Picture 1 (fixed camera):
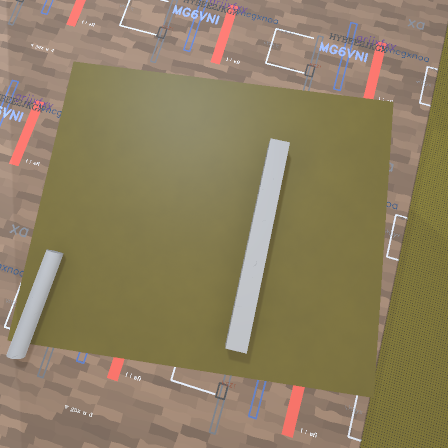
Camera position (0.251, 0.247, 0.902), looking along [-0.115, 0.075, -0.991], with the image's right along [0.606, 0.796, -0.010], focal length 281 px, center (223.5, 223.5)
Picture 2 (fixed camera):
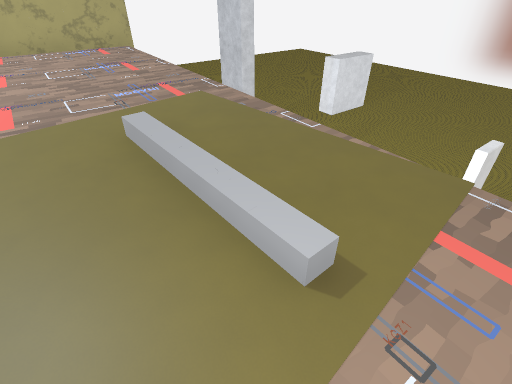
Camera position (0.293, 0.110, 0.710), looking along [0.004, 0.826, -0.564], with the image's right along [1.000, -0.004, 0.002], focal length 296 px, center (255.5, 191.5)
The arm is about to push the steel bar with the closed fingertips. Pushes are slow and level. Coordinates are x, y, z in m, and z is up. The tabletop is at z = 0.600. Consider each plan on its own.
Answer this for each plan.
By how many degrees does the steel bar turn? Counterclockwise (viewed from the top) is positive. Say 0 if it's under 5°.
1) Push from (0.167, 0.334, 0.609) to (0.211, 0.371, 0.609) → -15
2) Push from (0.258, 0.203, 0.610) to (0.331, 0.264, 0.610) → 28
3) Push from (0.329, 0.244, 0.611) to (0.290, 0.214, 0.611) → -15
